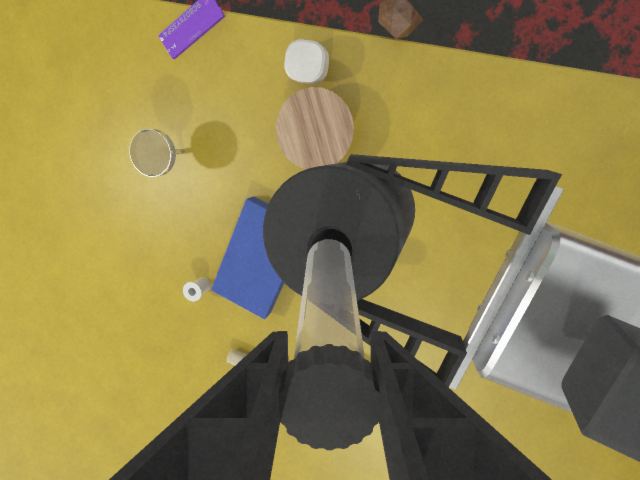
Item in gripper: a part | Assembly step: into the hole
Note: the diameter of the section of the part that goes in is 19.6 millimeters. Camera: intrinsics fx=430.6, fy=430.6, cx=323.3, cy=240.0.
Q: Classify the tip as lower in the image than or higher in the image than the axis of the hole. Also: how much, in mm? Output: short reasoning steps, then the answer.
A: Tip at (328, 259), hole at (330, 250)
Gap along the axis ≈ 7.7 mm
Pushed straight in, it lands at (333, 255)
Its miss has a component of 4.5 px toward the bottom of the picture
Scale that way ≈ 2.07 px/mm
Offset = 4.5 / 2.07 = 2.2 mm
=> Lower, 2.2 mm
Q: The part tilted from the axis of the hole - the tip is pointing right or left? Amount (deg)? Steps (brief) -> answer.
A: Tip at (328, 259)
50 mm back along its center line: (329, 309)
If it were straight, that would be at (290, 295)
The difference has a component of 37.2 px right
At about 2.79 px/mm, that's 37.2 / 2.79 = 13.3 mm
Its rear end leans asin(13.3 / 50) = 15° that way, so its tip points left
=> Left, 15 degrees
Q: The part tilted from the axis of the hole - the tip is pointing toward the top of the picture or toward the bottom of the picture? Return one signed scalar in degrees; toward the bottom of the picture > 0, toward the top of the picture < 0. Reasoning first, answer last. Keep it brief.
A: Tip at (328, 259)
50 mm back along its center line: (329, 309)
If it were straight, that would be at (290, 295)
The difference has a component of 12.6 px toward the bottom of the picture
At about 2.75 px/mm, that's 12.6 / 2.75 = 4.6 mm
Its rear end leans asin(4.6 / 50) = 5° that way, so its tip points toward the top of the picture
=> -5
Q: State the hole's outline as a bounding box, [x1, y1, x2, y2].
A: [310, 229, 351, 270]
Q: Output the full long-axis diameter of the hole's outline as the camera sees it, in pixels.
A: 43 px
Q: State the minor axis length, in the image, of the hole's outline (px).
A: 40 px
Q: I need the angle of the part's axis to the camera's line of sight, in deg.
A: 20 degrees
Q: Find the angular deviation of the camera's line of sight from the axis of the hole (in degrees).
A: 20 degrees
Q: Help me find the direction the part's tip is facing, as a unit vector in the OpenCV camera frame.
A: [0.01, -0.30, 0.95]
